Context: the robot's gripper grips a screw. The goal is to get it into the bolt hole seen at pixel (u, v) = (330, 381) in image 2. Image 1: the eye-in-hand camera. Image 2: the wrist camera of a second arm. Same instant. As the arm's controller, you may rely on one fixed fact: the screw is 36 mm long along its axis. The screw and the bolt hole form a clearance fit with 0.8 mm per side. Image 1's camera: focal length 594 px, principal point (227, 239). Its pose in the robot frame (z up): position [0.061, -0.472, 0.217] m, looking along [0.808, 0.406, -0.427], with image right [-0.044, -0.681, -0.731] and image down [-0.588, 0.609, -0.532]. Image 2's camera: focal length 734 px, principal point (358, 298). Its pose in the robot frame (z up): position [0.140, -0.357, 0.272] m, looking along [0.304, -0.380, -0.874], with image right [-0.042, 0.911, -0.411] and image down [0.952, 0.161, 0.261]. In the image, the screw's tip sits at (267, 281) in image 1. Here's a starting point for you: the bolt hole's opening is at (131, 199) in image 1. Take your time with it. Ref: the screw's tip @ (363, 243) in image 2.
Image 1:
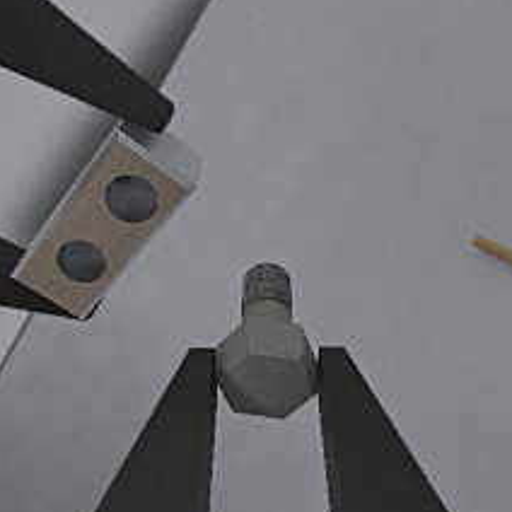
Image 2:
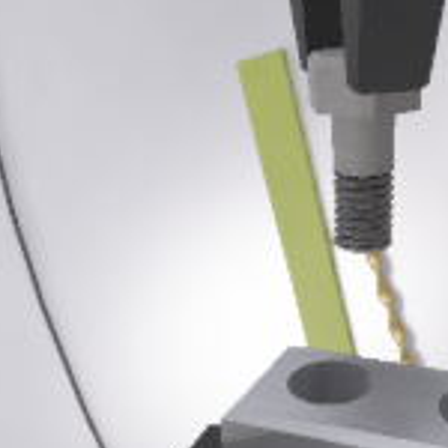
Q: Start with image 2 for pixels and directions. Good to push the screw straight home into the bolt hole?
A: No. Shift the screw 6.2 mm left and 37.7 mm to the near side. Then slide it straight in.
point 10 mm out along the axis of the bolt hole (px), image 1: (123, 219)
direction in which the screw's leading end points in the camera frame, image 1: [0.06, -0.52, 0.85]
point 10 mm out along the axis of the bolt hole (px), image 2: (328, 324)
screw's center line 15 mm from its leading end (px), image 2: (363, 169)
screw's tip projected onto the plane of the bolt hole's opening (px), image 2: (363, 285)
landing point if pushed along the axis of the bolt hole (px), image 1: (266, 261)
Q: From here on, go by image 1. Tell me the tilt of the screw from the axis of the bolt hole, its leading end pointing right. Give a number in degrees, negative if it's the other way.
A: 1
